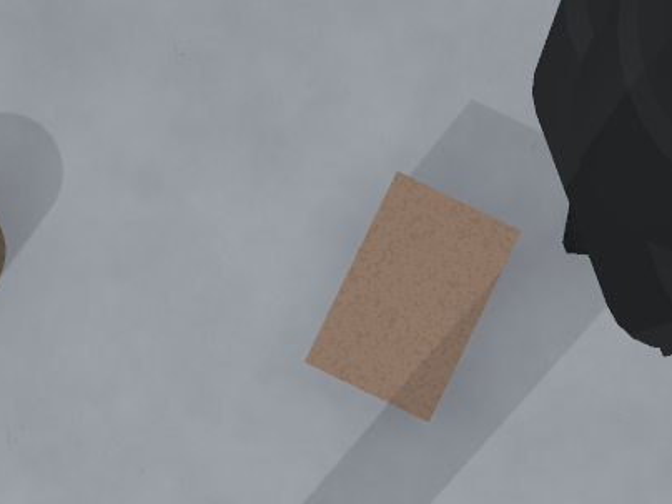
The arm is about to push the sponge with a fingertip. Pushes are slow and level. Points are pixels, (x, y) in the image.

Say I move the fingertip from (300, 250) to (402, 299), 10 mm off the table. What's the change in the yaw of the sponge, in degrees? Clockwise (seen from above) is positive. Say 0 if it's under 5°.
0
